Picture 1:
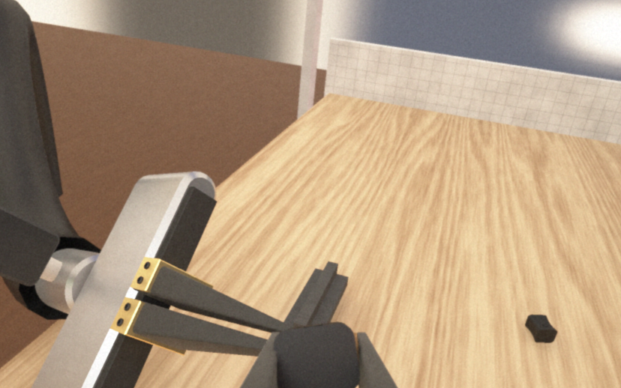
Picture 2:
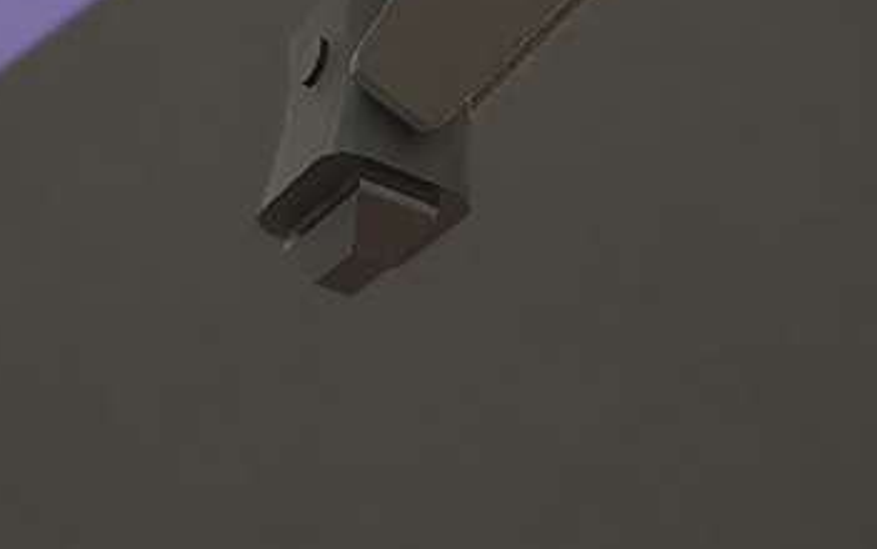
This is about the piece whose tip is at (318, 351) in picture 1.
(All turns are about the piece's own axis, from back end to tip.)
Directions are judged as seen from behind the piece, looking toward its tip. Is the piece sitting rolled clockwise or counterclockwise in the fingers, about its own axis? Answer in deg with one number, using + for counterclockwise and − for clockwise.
7
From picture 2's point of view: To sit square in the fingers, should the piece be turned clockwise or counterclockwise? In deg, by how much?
counterclockwise, 7°
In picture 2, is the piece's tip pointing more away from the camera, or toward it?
toward
